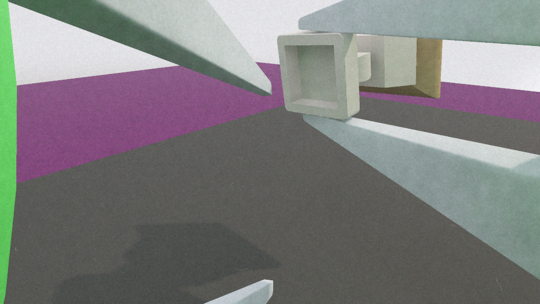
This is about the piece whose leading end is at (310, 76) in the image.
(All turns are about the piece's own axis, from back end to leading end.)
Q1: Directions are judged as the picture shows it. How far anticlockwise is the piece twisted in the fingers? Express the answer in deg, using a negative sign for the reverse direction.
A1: 4
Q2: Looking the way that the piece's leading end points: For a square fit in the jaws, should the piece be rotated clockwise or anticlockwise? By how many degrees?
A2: 4° anticlockwise
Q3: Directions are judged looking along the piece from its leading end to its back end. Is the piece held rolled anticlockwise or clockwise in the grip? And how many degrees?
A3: 4° anticlockwise
